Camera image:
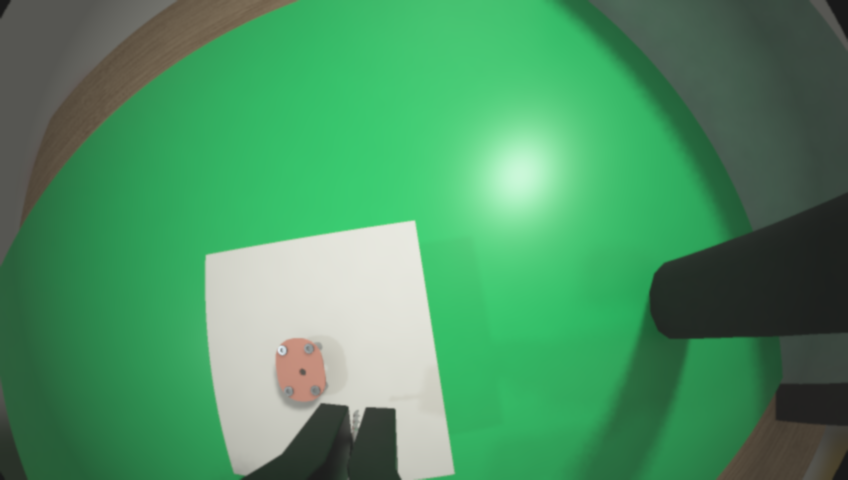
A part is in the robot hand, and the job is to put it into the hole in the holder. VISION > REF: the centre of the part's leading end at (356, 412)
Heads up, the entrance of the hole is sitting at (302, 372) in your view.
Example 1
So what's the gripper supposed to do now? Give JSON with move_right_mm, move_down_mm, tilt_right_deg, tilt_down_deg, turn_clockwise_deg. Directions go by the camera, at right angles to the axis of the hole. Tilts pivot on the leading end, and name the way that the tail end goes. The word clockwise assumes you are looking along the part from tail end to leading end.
{"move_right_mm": -27.8, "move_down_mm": -15.1, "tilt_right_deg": -10, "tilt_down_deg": 0, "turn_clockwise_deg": 0}
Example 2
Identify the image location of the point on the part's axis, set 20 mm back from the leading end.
(356, 428)
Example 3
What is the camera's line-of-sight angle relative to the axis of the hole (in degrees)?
24
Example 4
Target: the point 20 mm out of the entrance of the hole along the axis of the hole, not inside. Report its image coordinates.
(284, 379)
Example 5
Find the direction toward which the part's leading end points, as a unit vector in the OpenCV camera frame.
[-0.18, 0.25, 0.95]
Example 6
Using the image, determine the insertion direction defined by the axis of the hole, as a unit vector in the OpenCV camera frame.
[0.00, 0.26, 0.97]
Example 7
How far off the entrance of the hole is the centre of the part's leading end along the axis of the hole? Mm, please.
7 mm
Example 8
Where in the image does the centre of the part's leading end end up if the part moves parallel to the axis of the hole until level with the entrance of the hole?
(359, 408)
